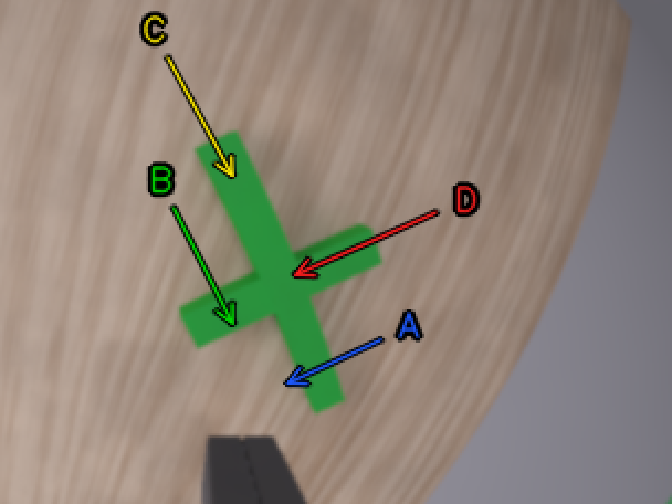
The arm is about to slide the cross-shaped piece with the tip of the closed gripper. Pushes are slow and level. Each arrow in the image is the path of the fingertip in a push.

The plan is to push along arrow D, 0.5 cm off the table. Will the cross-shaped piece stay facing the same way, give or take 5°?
Yes

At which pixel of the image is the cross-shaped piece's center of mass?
(281, 283)

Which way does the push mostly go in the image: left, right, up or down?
left
